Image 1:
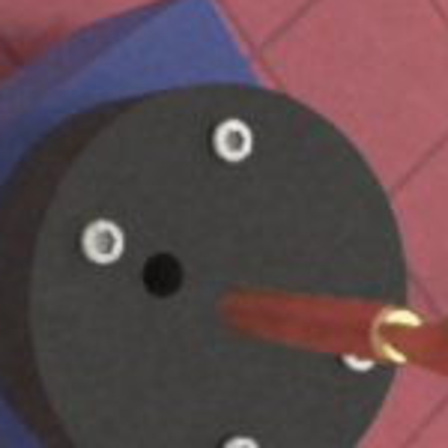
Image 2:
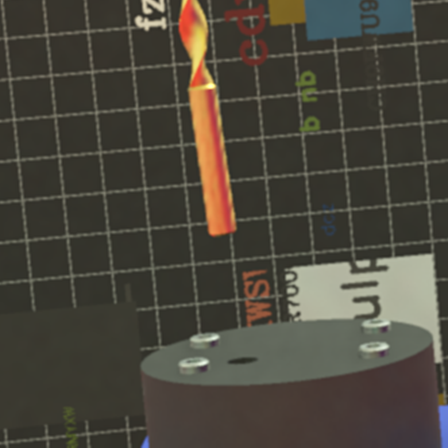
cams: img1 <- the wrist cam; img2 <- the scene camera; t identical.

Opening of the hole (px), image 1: [162, 275]
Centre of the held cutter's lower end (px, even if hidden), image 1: [238, 309]
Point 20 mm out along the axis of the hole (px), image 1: [249, 286]
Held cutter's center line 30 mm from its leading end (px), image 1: [419, 339]
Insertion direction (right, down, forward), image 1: [-0.34, 0.04, 0.94]
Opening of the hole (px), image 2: [242, 360]
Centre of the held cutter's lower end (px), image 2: [222, 233]
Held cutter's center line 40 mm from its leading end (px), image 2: [191, 17]
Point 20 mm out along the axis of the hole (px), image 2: [232, 255]
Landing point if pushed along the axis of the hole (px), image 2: [235, 366]
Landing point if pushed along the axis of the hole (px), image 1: [130, 291]

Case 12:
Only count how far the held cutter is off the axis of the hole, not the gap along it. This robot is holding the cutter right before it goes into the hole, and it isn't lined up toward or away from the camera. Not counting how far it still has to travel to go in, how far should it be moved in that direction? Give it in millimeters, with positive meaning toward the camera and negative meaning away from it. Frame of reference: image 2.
-4.7 mm

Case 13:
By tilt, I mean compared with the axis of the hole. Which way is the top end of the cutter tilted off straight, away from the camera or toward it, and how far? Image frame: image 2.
Toward the camera, 2 degrees

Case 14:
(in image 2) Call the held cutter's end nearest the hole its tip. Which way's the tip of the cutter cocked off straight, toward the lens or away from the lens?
Away

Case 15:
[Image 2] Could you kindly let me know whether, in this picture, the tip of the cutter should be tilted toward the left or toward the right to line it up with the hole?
The tip should be tilted toward the left.

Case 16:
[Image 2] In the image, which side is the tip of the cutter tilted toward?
Right

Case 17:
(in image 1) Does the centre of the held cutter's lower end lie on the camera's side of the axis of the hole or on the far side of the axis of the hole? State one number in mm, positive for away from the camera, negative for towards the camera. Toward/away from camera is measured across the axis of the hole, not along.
-4.1

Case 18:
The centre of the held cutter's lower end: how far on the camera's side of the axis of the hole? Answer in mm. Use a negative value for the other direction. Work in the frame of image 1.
4.1

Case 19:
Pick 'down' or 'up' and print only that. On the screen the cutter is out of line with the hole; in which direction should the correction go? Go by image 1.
up

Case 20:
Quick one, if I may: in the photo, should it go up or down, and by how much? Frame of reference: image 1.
Up, 2.6 mm
